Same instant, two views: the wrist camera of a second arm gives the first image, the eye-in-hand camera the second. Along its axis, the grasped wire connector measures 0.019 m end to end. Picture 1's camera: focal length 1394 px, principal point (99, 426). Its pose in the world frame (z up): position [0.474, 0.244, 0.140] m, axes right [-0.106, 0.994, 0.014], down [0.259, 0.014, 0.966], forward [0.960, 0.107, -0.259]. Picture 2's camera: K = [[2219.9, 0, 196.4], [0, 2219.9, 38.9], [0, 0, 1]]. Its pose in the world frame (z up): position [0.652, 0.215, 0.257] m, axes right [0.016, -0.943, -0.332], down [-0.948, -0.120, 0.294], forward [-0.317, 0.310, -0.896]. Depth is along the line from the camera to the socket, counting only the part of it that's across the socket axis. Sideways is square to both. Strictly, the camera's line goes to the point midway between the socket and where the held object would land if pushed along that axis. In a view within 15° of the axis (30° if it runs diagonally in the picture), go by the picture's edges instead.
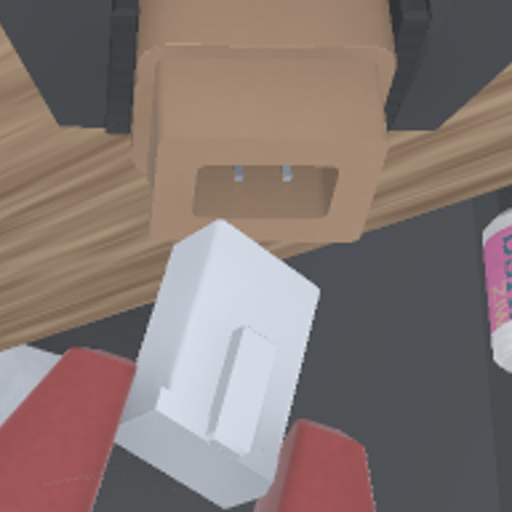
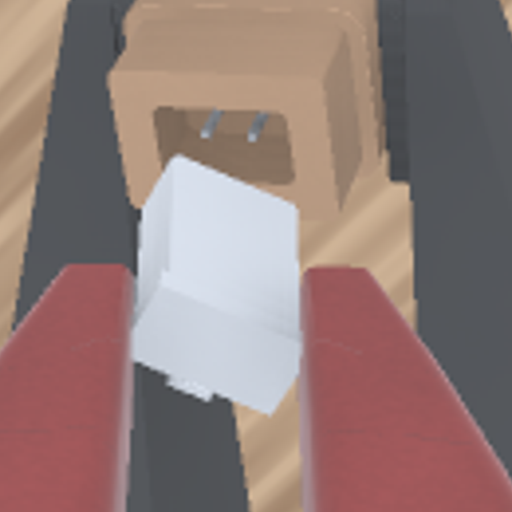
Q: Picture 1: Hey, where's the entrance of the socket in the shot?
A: (264, 192)
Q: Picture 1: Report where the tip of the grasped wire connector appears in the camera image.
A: (247, 266)
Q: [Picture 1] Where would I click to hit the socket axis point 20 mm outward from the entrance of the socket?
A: (278, 393)
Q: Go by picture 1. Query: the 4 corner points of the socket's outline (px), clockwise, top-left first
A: (198, 164), (341, 166), (326, 218), (191, 217)
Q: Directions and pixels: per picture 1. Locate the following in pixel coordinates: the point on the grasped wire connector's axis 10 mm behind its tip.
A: (219, 365)
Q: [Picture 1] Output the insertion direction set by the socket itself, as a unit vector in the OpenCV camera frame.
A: [0.00, -0.88, 0.47]
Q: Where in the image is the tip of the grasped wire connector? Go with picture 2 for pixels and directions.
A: (219, 208)
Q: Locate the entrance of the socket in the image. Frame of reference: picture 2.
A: (223, 145)
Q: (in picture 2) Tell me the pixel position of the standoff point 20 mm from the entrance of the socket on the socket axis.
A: (150, 284)
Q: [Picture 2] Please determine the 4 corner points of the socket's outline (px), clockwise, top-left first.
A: (150, 106), (286, 112), (296, 185), (163, 178)
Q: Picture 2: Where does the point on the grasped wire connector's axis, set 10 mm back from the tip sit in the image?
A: (217, 280)
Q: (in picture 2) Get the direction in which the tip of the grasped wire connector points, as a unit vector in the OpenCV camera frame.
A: [0.02, -0.50, 0.87]
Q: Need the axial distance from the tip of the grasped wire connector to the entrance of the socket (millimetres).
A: 8.2 mm
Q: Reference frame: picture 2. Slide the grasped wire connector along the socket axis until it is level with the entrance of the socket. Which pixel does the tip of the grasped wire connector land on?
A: (246, 153)
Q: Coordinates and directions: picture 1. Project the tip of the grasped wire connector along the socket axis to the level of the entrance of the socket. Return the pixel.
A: (242, 187)
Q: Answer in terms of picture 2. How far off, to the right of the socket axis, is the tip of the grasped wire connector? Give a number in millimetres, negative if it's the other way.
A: 2.1
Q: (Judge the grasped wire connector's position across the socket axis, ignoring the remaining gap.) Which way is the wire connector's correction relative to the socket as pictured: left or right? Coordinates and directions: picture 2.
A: Left
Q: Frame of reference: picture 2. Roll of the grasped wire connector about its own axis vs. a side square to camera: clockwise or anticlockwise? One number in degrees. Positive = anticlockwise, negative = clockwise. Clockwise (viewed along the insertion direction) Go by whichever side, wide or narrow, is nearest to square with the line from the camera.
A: -26
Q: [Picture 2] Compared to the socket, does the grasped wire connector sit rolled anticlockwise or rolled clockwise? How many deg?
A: Clockwise, 34 degrees
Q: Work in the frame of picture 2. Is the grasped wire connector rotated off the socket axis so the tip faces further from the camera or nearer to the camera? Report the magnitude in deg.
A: Further, 8 degrees
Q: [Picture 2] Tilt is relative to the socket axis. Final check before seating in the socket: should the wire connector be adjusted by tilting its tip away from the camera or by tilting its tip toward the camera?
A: It should be adjusted by tilting its tip 8° toward the camera.
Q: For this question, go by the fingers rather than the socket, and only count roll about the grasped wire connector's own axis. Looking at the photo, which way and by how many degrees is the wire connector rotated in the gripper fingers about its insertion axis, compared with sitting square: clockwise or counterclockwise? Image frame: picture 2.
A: clockwise, 26°
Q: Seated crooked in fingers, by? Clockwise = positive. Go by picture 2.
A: +26°
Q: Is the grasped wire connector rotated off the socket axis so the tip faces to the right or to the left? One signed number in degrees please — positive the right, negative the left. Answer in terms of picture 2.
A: -14
